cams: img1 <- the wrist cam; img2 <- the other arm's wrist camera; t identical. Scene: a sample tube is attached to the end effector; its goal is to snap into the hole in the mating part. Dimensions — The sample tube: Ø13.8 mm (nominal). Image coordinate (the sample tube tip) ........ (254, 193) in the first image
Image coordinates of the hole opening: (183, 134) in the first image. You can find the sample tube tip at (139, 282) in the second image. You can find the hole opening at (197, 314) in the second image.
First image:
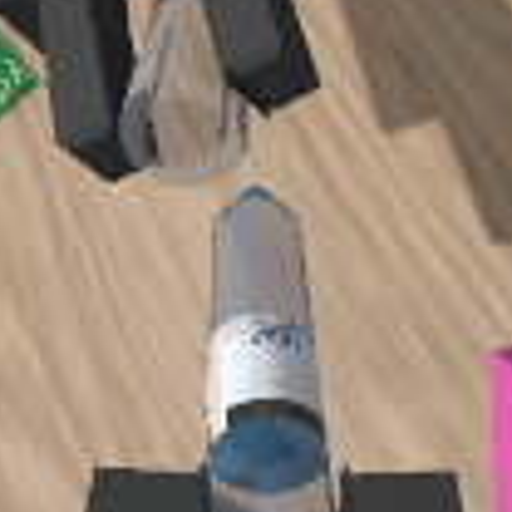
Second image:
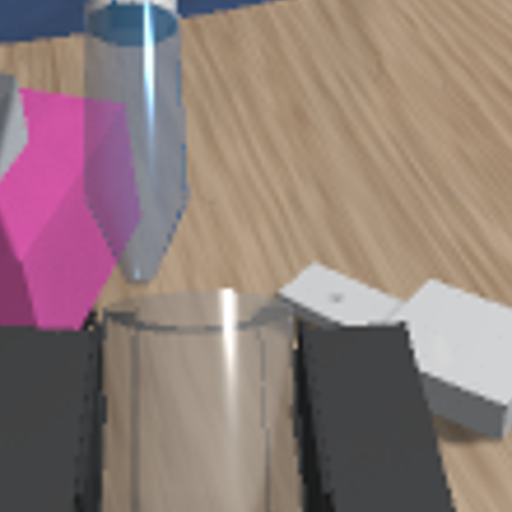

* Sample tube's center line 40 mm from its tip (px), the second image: (132, 36)
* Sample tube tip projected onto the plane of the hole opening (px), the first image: (255, 170)
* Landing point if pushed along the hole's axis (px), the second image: (139, 335)
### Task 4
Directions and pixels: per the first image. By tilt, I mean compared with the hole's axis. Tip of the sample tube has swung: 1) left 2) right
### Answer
1
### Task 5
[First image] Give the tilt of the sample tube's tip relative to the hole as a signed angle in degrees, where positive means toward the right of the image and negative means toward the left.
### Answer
-2°
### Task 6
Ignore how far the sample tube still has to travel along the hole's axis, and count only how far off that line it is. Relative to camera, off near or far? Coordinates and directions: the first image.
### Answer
Far
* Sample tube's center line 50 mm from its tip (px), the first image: (264, 388)
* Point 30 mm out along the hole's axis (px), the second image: (192, 102)
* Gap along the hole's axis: 7.8 mm
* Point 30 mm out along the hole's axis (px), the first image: (168, 229)
